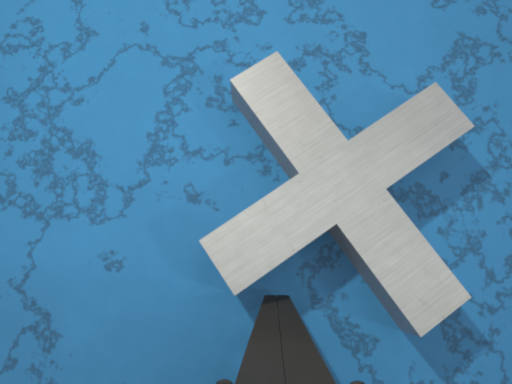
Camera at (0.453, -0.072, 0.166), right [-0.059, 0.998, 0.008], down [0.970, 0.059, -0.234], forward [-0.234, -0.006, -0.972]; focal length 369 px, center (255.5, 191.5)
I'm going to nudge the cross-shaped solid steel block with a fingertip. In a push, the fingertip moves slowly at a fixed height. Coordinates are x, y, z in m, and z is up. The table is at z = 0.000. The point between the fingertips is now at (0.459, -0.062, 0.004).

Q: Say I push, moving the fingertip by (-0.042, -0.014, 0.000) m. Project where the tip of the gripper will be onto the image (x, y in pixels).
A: (250, 199)

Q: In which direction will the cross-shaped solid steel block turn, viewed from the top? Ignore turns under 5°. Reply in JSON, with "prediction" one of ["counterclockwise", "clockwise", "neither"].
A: {"prediction": "clockwise"}
